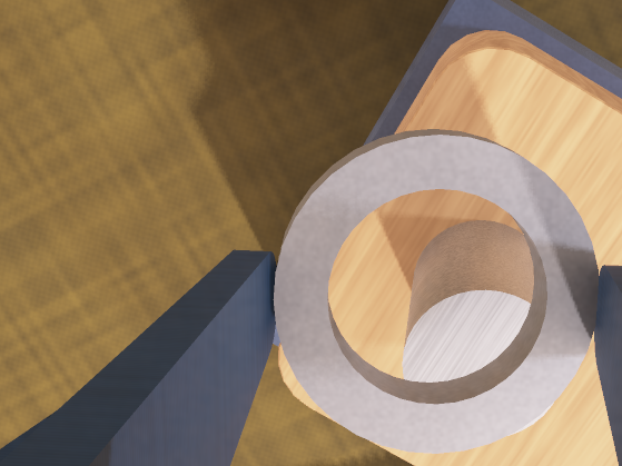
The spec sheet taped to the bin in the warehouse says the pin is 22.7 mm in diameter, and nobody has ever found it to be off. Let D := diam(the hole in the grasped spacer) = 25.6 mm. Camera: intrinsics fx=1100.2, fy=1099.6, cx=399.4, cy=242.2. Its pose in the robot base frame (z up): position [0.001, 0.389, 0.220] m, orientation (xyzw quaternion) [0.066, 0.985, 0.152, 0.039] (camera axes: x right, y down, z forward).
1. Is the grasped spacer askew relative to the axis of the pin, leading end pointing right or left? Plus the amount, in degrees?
left, 7°
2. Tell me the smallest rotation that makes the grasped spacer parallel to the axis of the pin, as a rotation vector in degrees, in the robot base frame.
[-6, 8, 0]
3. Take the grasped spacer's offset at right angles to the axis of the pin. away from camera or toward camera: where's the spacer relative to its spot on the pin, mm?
toward camera, 17.4 mm
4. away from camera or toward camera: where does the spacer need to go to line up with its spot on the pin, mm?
away from camera, 17.4 mm
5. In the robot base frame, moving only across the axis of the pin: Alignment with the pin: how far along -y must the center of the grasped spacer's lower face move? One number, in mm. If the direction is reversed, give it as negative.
-18.2
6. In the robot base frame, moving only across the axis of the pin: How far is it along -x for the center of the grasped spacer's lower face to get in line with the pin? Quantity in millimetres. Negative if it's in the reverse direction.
+4.5
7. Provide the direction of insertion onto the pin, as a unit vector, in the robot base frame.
[0.00, 0.00, -1.00]
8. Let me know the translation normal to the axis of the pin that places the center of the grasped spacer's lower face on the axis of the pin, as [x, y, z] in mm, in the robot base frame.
[-4.5, 18.2, 0.0]
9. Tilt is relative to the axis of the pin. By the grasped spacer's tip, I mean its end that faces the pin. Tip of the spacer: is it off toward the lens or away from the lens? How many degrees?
Away from the lens, 7°
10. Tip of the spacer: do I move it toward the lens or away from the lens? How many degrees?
Toward the lens, 7°
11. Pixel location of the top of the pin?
[483, 366]
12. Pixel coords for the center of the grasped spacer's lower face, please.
[431, 282]
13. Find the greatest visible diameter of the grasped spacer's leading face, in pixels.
307 px
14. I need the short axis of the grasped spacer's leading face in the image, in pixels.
296 px
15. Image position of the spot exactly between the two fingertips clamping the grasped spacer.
[435, 294]
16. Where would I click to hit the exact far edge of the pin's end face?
[481, 439]
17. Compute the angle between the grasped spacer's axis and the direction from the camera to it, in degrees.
14°
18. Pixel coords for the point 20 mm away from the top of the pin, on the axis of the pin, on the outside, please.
[486, 433]
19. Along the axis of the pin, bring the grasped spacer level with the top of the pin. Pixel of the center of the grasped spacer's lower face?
[434, 247]
